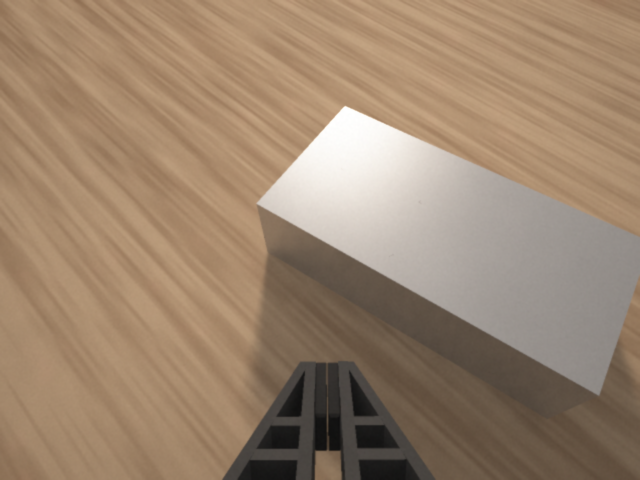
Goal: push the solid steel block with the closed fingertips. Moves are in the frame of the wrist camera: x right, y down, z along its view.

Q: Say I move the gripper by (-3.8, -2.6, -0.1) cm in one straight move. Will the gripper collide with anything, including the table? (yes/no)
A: no

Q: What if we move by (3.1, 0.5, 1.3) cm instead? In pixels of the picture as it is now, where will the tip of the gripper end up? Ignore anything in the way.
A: (442, 383)
